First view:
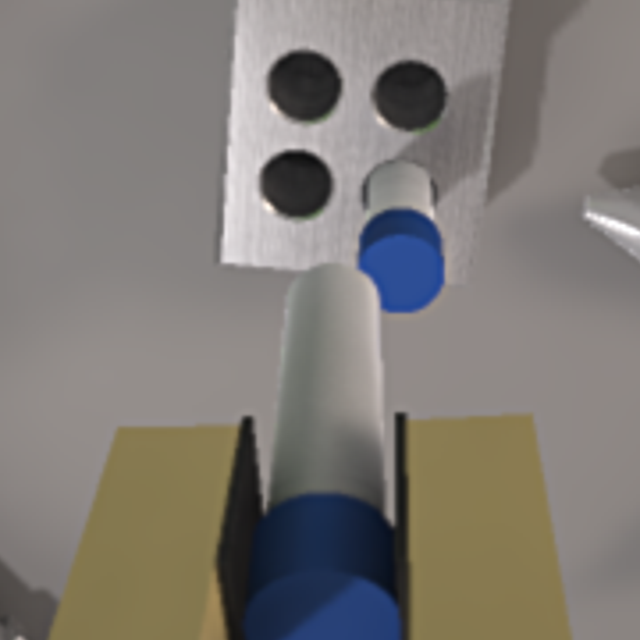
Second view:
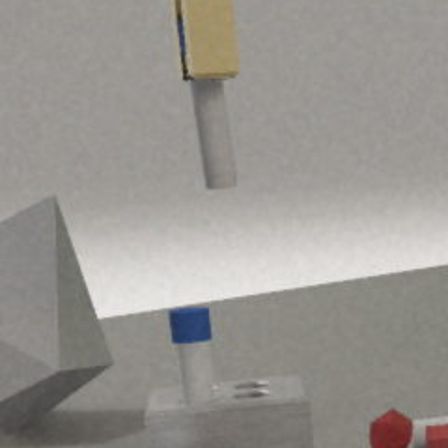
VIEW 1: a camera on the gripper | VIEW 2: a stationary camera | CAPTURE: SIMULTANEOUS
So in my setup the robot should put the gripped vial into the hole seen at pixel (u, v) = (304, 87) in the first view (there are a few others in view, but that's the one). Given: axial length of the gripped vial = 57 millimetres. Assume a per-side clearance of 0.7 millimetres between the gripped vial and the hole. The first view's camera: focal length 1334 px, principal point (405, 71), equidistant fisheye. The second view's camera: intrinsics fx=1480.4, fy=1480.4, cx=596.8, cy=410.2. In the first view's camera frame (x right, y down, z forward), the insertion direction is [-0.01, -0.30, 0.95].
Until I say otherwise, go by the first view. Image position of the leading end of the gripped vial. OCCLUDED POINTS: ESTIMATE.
(333, 299)
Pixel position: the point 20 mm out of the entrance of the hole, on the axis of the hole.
(296, 127)
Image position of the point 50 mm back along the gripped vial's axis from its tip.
(324, 576)
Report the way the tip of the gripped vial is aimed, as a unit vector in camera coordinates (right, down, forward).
[-0.03, -0.34, 0.94]
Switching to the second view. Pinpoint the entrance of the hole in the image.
(250, 385)
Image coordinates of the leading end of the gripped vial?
(222, 187)
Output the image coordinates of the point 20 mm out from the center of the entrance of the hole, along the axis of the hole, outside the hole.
(245, 330)
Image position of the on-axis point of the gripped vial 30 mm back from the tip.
(208, 99)
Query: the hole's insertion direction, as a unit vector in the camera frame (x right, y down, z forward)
[0.05, 0.98, 0.21]
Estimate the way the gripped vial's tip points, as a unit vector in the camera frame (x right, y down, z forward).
[0.09, 0.96, 0.25]
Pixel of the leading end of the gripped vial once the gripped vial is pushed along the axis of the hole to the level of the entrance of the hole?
(243, 389)
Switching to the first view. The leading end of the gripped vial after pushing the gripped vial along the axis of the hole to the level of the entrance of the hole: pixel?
(350, 106)
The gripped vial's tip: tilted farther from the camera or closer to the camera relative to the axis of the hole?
Closer
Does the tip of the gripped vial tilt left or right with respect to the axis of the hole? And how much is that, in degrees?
Left, 2°
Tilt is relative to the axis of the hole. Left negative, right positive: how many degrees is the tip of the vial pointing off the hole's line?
-2°
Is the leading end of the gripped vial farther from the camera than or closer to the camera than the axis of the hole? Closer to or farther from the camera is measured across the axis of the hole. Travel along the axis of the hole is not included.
Farther
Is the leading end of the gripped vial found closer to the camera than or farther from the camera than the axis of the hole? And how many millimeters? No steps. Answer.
Farther, 2.3 mm
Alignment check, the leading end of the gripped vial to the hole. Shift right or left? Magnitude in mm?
Left, 8.2 mm
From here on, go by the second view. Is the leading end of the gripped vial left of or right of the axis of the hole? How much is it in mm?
Left, 2.7 mm
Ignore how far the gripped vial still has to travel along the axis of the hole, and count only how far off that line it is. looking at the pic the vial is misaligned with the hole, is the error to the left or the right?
to the left
